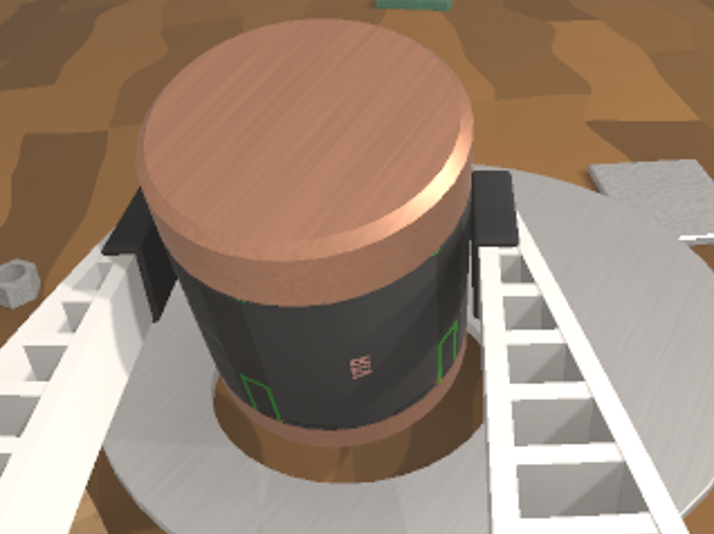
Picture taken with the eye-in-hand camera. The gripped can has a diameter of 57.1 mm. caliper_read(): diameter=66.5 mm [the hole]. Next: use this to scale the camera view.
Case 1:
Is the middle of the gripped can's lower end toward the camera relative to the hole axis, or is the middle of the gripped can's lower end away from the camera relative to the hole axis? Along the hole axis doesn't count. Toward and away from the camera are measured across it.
Away
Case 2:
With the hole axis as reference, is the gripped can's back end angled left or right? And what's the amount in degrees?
3° left
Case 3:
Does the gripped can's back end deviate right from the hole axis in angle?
No
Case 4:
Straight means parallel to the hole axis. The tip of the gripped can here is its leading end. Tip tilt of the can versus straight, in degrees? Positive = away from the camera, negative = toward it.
+18°
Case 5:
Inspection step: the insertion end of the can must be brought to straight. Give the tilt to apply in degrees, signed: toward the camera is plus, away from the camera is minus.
18°
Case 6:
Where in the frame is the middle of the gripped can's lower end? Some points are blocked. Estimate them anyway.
(340, 336)
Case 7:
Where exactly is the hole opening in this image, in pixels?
(353, 374)
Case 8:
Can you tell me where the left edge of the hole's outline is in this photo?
(211, 386)
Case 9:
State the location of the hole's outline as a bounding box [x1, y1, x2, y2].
[211, 289, 497, 482]
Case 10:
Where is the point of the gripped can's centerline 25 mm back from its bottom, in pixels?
(328, 271)
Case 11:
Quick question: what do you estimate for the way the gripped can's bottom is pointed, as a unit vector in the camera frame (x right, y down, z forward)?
[0.01, 0.62, 0.79]
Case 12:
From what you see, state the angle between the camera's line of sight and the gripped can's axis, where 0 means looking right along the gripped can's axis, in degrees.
32
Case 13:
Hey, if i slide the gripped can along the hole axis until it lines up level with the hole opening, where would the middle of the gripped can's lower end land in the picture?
(343, 365)
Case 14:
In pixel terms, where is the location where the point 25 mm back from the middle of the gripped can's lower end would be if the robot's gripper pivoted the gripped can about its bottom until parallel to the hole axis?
(331, 244)
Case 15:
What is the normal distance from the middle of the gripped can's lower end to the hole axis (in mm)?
4
